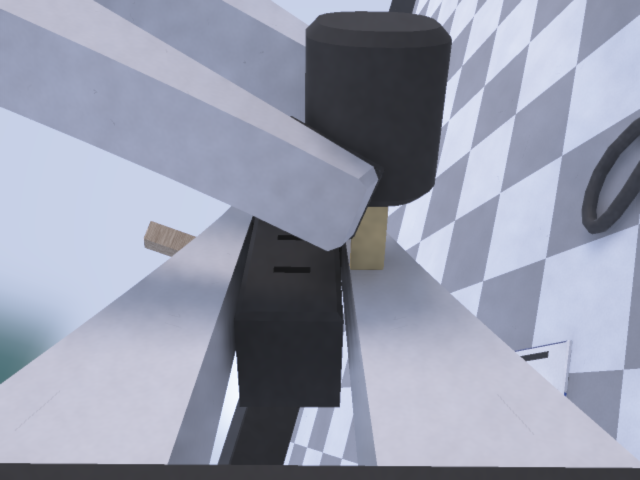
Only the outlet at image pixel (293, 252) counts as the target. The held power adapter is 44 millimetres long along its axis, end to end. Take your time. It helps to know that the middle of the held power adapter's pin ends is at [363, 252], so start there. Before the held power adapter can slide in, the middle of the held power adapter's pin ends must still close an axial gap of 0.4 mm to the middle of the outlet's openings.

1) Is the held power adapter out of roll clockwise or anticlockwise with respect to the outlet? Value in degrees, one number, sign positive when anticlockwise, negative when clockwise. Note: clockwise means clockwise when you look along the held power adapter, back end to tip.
1
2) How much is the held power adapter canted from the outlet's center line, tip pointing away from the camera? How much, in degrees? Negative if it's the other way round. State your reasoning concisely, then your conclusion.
If it were straight, the held power adapter would be seen about 60° from end-on
It's seen about 60° from end-on
Its back end leans 60 - 60 = 0°
=> 0
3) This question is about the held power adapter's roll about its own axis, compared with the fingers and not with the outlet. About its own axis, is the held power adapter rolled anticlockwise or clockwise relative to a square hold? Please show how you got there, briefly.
Across its tip, its midline runs from [347, 252] to [379, 252]
Square in the fingers, that would run from [349, 248] to [378, 256]
So it's rolled about 29° anticlockwise
=> Anticlockwise
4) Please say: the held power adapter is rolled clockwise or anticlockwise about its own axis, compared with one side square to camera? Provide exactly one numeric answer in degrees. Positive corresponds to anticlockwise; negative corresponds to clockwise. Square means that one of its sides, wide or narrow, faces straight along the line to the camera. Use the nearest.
7
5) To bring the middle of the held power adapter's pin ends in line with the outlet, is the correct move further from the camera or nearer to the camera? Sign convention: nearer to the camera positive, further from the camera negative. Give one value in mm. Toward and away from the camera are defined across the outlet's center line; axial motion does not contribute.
0.4
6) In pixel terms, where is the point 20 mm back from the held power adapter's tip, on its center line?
[369, 157]
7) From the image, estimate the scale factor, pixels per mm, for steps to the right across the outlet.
5.0
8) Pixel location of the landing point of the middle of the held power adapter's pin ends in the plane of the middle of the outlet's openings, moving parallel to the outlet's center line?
[363, 253]
